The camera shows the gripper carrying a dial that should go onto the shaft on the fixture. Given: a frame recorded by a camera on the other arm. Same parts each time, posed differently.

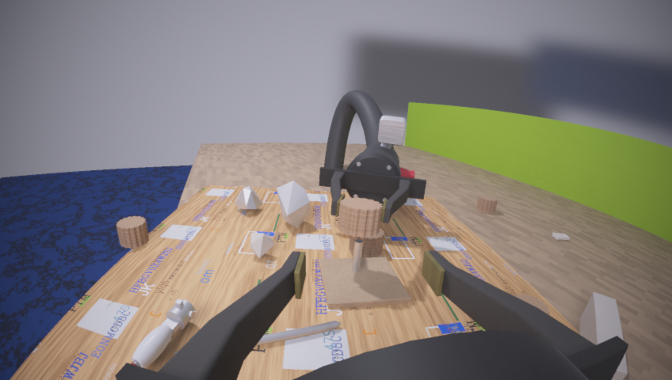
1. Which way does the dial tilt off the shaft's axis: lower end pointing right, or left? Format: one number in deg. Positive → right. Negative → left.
0
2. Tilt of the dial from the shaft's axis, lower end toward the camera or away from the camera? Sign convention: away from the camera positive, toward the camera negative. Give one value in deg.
-3
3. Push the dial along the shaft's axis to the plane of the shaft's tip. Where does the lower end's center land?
[357, 240]
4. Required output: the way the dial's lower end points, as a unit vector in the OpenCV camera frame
[-0.08, 0.97, 0.23]

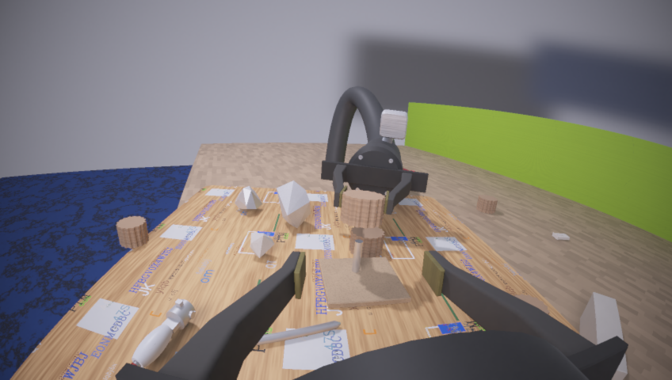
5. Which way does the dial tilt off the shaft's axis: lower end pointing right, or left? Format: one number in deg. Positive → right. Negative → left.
0
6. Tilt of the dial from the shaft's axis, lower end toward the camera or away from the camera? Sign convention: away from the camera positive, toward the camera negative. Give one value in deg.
-5
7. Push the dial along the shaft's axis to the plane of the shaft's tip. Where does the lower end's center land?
[358, 240]
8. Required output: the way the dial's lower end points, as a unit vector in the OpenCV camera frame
[-0.09, 0.98, 0.20]

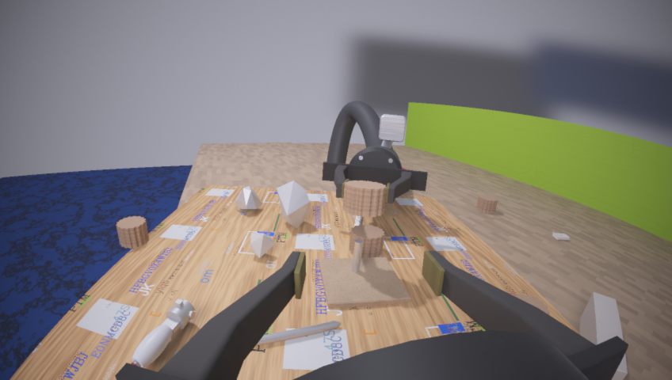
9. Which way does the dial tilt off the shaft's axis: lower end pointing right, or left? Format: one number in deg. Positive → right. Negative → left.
1
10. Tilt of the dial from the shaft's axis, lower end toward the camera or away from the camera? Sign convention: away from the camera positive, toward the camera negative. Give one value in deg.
-4
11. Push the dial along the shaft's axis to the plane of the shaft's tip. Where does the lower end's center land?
[360, 237]
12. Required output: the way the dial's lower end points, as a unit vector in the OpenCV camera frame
[-0.06, 0.97, 0.22]

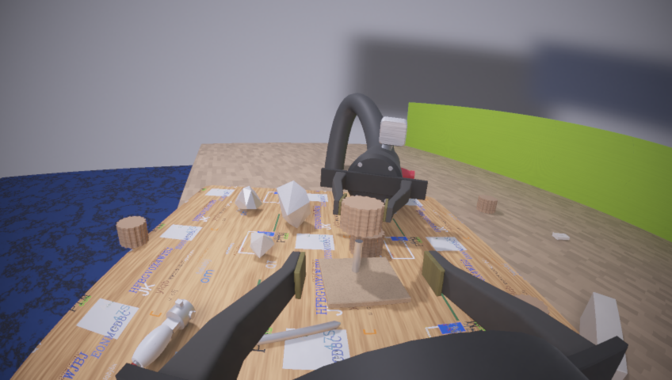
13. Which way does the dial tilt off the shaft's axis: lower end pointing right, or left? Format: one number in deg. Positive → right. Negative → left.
0
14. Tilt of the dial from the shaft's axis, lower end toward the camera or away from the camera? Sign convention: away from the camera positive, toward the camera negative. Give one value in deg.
0
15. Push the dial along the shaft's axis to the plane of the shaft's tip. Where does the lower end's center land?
[359, 241]
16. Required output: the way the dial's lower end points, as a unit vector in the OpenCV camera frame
[-0.07, 0.96, 0.28]

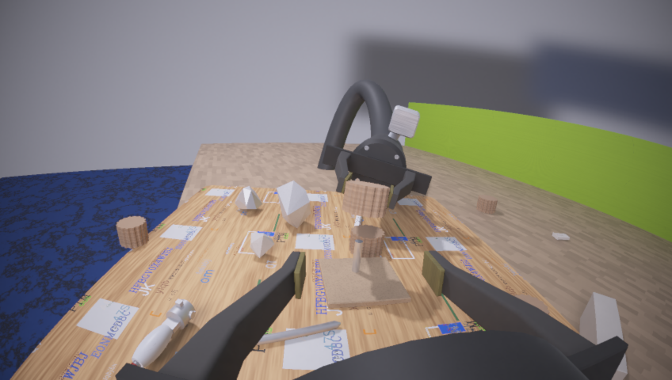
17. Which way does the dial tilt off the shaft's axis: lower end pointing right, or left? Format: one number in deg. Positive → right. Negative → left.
-3
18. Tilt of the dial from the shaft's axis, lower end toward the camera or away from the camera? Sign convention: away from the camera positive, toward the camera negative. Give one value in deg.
-9
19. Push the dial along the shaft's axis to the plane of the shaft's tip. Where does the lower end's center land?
[359, 244]
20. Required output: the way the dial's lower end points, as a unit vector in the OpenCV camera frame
[-0.15, 0.98, 0.13]

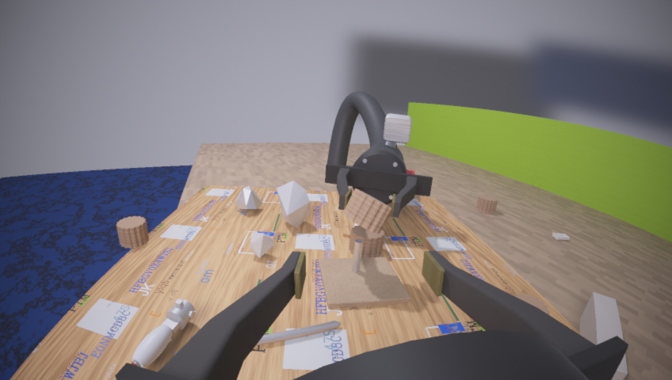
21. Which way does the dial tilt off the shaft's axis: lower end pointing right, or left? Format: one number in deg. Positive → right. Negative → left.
-23
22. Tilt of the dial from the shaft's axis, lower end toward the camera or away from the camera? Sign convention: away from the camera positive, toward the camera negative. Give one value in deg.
-14
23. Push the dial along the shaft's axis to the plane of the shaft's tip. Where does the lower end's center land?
[358, 242]
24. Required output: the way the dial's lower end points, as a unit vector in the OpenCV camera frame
[-0.48, 0.88, 0.08]

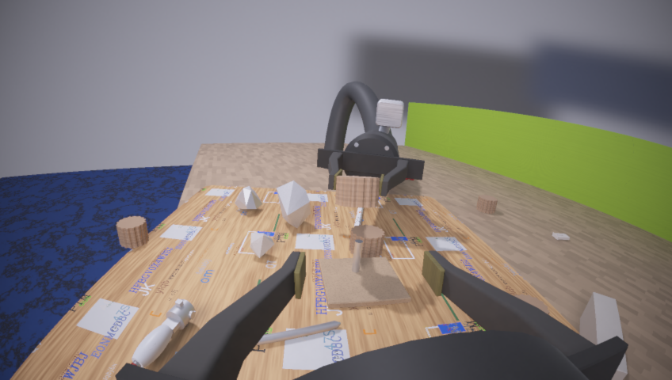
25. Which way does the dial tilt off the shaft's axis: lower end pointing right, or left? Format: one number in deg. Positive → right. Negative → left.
3
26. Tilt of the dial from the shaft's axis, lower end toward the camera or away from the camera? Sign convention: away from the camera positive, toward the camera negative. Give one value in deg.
-11
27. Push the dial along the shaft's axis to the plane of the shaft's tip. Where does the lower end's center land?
[353, 239]
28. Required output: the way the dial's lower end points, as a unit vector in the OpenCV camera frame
[-0.04, 1.00, 0.08]

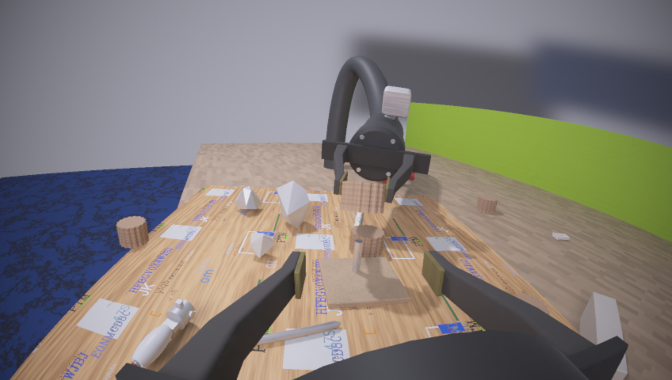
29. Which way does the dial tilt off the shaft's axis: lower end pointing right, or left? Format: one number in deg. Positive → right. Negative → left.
1
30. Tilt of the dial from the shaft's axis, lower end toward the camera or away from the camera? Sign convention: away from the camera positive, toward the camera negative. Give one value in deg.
-17
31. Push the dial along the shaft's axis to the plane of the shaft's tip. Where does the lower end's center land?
[358, 242]
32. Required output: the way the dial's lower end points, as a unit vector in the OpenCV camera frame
[-0.08, 1.00, -0.02]
